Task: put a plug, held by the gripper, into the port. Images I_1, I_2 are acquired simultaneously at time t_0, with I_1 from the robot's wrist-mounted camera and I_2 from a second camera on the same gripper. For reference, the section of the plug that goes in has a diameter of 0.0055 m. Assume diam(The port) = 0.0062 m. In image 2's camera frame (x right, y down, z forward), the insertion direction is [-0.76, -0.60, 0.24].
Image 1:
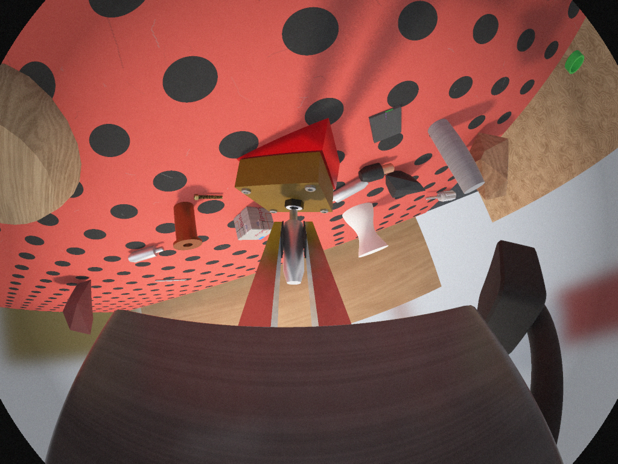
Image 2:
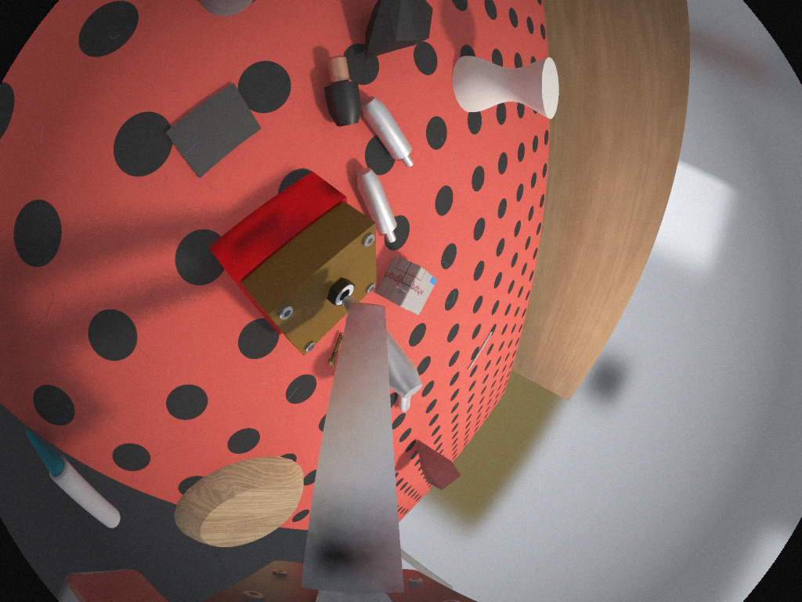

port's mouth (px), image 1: (294, 208)
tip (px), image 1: (293, 210)
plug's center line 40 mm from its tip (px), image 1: (293, 267)
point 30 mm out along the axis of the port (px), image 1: (290, 252)
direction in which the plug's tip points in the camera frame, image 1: [-0.04, -0.88, 0.47]
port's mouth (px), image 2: (344, 295)
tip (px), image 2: (346, 298)
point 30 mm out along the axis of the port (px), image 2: (396, 338)
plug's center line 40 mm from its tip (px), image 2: (398, 371)
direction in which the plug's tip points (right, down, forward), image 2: [-0.56, -0.67, 0.48]
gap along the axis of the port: 1.9 mm
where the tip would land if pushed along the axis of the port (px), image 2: (343, 296)
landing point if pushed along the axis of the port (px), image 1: (293, 207)
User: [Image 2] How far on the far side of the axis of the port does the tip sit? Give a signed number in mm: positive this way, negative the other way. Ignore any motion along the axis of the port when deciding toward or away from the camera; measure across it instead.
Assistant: -0.2
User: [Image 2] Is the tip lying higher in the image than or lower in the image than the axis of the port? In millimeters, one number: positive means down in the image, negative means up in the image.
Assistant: 0.8
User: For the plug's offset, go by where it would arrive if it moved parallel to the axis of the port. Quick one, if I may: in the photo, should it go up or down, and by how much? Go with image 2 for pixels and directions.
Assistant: Up, 0.8 mm
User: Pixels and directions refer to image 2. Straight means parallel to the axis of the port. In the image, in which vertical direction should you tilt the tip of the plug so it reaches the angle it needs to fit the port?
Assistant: Down
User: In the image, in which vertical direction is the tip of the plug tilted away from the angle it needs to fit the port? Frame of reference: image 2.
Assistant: Up
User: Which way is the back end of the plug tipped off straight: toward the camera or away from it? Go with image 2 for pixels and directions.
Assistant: The back end is tipped toward the camera.
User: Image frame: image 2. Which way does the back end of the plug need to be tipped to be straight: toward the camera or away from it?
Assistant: The back end needs to be tipped away from the camera.
